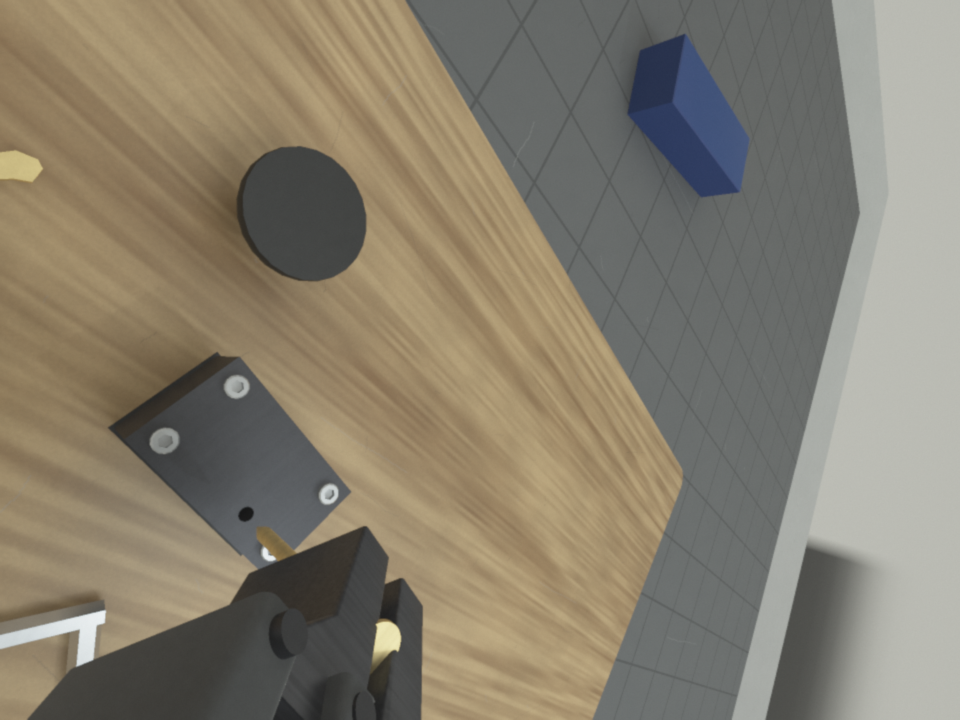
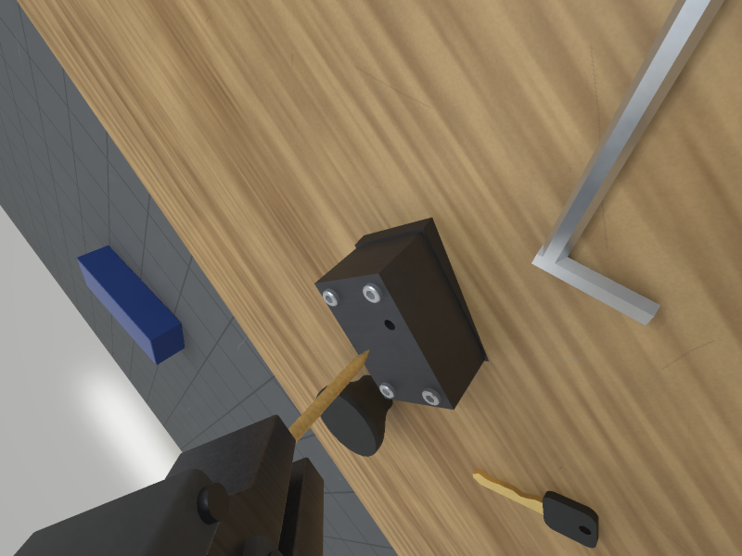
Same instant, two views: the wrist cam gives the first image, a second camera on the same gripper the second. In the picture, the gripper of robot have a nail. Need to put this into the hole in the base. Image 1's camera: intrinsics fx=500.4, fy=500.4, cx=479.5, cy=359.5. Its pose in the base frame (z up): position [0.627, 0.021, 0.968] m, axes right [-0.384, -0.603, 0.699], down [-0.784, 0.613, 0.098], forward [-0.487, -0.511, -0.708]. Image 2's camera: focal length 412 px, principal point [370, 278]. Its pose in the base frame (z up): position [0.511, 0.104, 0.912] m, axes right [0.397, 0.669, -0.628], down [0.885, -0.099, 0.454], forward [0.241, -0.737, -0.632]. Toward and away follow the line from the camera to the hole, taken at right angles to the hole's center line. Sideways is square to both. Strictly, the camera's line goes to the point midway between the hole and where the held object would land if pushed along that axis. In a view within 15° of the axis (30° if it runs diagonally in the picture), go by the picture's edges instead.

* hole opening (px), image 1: [246, 514]
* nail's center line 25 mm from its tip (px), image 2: [309, 416]
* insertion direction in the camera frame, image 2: [0.58, -0.55, 0.60]
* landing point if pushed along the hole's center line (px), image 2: [391, 325]
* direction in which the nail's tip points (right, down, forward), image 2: [0.57, -0.53, 0.63]
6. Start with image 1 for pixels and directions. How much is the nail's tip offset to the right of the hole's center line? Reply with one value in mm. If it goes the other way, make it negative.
-0.6
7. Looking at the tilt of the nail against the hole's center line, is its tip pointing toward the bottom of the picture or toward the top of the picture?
up
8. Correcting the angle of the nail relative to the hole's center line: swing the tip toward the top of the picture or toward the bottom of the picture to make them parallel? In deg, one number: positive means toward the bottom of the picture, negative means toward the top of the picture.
+2
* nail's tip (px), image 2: [368, 350]
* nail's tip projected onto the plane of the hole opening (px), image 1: [243, 515]
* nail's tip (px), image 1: [257, 527]
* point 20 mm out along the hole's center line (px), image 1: [272, 535]
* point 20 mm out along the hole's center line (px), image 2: [348, 371]
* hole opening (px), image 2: [389, 325]
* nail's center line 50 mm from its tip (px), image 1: [349, 619]
